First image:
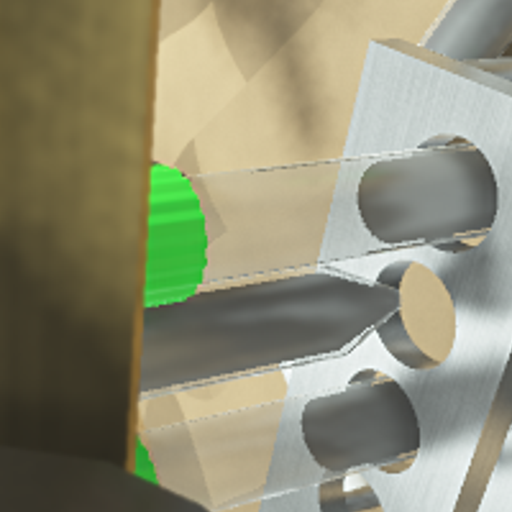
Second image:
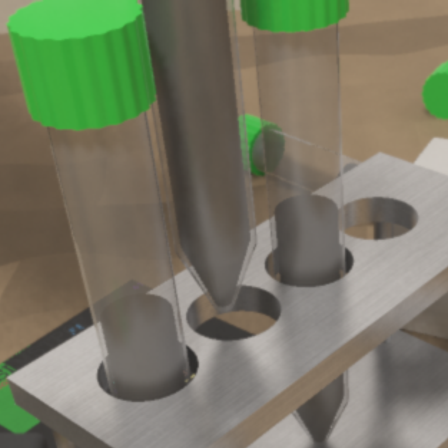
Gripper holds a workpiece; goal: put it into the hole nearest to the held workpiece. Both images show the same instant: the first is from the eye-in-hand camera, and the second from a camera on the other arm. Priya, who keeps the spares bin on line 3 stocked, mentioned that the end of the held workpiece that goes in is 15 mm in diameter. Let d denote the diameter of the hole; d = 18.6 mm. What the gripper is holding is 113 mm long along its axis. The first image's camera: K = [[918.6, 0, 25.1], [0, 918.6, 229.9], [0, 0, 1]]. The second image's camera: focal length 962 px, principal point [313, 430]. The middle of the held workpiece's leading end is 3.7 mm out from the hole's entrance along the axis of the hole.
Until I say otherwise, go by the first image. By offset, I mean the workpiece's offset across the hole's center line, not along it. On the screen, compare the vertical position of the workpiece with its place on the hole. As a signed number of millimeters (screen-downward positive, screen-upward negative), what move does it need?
+3.2 mm
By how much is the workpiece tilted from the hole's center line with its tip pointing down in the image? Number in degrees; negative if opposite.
0
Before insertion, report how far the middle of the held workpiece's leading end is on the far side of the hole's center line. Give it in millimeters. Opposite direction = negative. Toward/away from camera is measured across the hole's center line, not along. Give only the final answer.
-1.2
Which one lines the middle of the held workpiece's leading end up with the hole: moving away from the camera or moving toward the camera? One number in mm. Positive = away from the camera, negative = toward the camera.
+1.2
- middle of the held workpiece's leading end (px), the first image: [394, 298]
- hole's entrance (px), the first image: [411, 314]
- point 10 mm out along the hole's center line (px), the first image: [363, 324]
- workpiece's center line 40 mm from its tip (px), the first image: [185, 338]
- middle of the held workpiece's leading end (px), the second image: [223, 305]
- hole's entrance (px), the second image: [233, 311]
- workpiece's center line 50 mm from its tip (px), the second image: [188, 37]
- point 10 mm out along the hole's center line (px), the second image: [228, 267]
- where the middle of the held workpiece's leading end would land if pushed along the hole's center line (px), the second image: [226, 321]
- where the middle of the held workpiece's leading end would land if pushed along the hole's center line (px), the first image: [411, 295]
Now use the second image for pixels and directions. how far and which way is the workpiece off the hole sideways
1.7 mm left
